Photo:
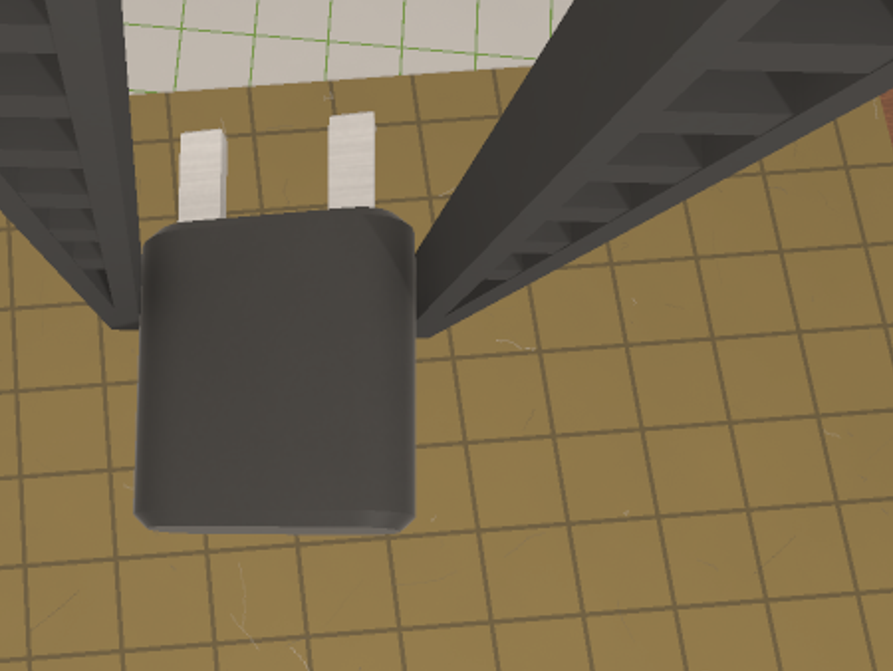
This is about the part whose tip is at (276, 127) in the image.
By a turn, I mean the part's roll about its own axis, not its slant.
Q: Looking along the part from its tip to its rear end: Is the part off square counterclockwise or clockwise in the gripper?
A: Clockwise

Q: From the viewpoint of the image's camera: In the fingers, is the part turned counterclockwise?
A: Yes

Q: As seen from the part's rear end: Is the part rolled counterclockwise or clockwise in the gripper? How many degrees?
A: Counterclockwise, 15°
